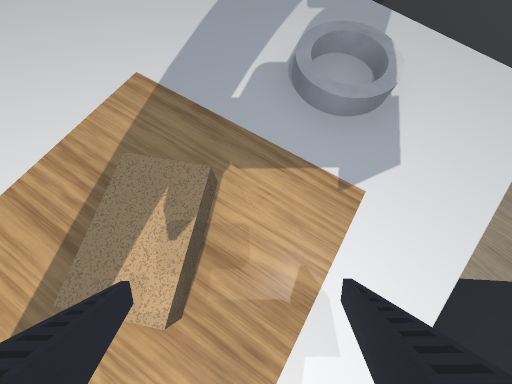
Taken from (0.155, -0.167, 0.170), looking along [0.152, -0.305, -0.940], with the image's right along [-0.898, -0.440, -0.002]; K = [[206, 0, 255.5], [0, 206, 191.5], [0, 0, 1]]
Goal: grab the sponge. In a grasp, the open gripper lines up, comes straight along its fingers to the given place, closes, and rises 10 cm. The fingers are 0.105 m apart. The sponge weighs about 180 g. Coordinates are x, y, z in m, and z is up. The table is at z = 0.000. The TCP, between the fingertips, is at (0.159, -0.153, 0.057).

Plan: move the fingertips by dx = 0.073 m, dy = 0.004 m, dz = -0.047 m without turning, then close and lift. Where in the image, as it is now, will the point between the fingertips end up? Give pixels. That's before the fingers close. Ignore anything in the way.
(155, 242)

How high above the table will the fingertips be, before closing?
0.009 m

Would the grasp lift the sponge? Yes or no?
Yes
